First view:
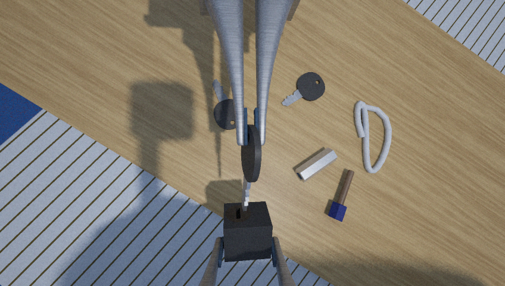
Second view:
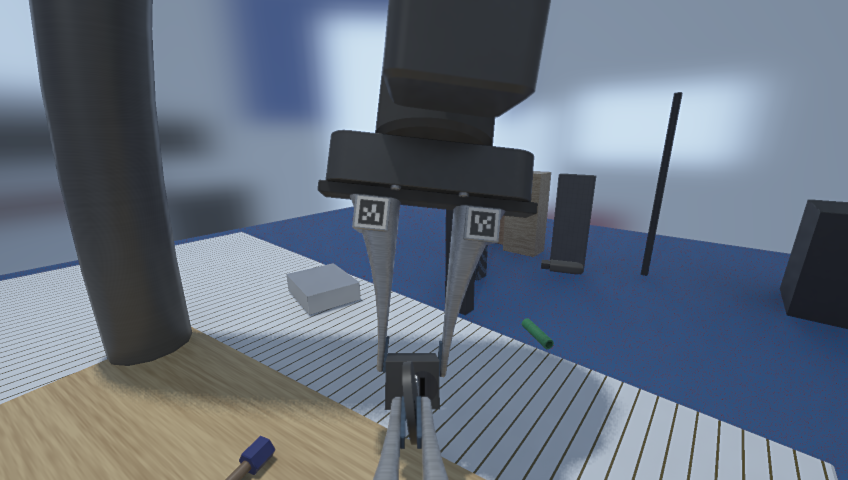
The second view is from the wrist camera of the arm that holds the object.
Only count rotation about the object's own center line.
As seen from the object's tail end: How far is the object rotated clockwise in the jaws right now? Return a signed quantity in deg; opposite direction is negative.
-8
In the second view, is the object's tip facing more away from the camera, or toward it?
away
